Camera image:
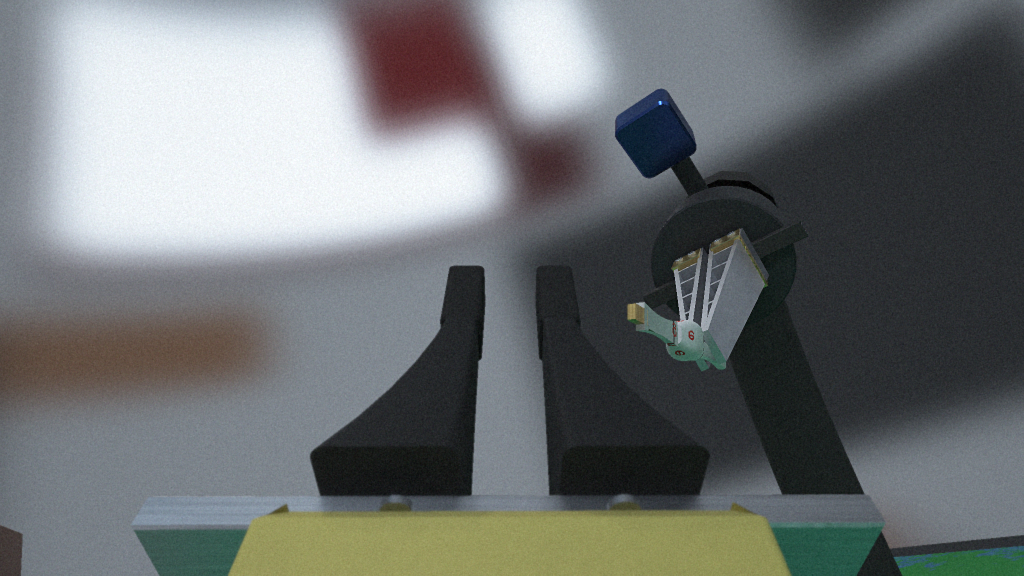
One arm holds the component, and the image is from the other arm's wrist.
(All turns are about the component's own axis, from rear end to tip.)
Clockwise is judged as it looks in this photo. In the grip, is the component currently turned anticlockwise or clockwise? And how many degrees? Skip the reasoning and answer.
19 degrees clockwise
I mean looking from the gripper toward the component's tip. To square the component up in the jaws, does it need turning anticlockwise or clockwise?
Clockwise
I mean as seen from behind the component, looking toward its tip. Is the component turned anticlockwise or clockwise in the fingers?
Anticlockwise
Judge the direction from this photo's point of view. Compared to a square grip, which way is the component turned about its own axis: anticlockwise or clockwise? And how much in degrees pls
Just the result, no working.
19 degrees clockwise
